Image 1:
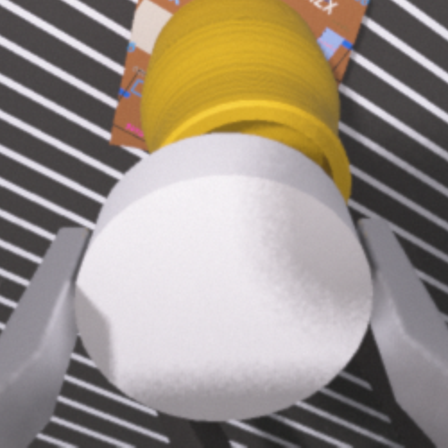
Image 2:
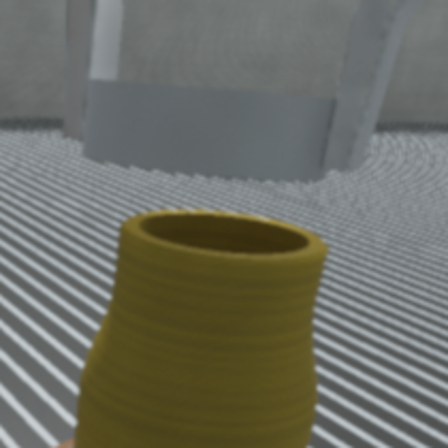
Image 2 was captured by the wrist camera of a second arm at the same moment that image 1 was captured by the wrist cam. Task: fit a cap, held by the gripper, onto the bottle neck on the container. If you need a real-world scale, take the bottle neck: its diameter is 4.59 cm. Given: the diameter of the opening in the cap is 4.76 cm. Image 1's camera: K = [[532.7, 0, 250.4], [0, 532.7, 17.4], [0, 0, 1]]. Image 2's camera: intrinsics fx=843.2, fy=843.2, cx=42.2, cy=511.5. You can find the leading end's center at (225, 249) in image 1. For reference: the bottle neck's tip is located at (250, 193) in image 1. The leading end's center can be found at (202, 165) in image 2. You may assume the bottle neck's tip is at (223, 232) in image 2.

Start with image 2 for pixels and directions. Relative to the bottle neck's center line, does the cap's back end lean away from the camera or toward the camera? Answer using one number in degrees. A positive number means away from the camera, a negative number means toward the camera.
4
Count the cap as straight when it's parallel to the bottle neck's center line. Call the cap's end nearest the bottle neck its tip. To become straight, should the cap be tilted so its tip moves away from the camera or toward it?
It should be tilted so its tip moves away from the camera.
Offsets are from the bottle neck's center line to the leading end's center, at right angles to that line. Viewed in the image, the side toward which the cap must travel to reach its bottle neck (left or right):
Right
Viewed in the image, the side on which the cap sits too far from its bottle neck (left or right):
Left
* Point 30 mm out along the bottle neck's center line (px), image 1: (264, 307)
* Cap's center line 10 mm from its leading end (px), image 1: (225, 286)
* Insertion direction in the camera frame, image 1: [-0.08, -0.33, 0.94]
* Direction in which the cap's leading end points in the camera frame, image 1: [-0.05, -0.26, 0.96]
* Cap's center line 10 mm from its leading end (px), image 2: (209, 114)
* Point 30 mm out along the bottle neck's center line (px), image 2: (248, 80)
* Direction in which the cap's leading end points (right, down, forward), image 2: [-0.08, 0.89, 0.46]
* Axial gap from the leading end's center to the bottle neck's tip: 13.2 mm
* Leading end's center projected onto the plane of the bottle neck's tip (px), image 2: (192, 229)
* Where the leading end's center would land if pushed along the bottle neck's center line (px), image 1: (223, 205)
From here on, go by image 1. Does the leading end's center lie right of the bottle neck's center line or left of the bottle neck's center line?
Left
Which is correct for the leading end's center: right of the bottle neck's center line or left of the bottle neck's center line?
Left
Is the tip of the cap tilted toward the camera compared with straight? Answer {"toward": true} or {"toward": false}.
{"toward": false}
